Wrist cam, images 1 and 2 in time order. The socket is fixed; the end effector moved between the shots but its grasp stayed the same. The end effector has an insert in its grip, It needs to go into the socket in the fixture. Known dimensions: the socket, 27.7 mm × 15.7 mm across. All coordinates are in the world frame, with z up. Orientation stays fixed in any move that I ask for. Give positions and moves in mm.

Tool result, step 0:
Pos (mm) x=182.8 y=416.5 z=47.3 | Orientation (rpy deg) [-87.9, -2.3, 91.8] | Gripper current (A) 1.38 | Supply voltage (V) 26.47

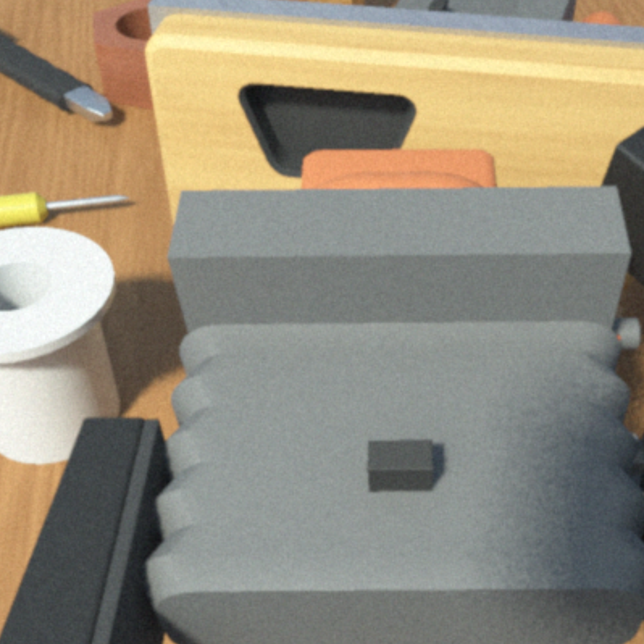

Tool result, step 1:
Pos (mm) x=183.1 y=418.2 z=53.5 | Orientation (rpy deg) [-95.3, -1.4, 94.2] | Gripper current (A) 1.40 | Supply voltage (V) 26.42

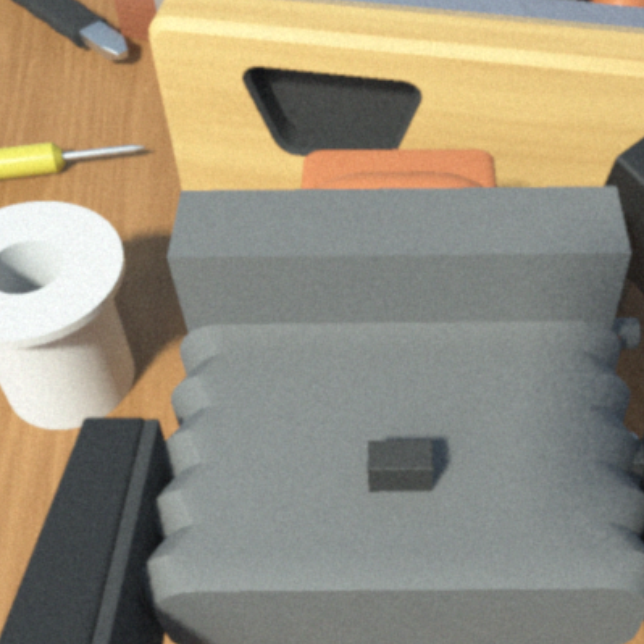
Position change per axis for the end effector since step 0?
x=0.3 y=1.7 z=6.2
